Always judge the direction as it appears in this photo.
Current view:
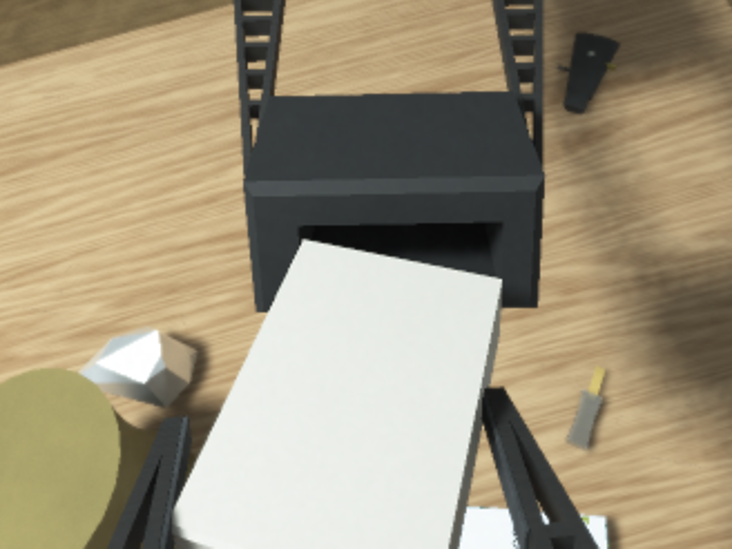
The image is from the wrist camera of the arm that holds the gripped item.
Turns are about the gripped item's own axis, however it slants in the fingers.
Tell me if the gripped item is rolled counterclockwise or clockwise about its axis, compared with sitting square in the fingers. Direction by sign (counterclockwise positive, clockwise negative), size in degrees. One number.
4
